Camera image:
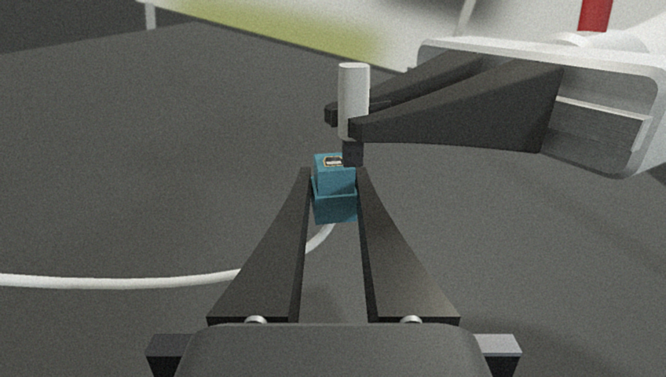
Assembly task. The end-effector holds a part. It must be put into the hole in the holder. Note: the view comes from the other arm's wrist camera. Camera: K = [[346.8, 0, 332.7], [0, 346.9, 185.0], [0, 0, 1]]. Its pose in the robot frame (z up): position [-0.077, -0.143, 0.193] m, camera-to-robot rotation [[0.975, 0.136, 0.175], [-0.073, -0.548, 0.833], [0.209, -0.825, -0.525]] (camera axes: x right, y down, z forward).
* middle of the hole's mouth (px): (333, 161)
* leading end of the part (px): (351, 163)
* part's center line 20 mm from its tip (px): (352, 117)
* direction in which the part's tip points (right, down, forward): [0.00, 0.88, 0.47]
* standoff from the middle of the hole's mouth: 3.8 mm
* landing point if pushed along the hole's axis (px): (351, 171)

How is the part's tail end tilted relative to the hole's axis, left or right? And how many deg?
1° left

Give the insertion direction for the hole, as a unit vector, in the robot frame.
[0.20, 0.00, -0.98]

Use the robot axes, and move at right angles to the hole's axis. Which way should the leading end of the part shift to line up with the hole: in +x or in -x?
-x

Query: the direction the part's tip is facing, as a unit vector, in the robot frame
[0.21, -0.09, -0.97]

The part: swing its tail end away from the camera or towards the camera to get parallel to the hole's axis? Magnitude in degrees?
5° towards

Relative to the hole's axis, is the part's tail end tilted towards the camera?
no

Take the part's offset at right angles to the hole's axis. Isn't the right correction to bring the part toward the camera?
No

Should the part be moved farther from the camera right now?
Yes

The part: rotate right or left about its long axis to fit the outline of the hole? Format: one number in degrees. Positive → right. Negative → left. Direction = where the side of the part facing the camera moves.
1
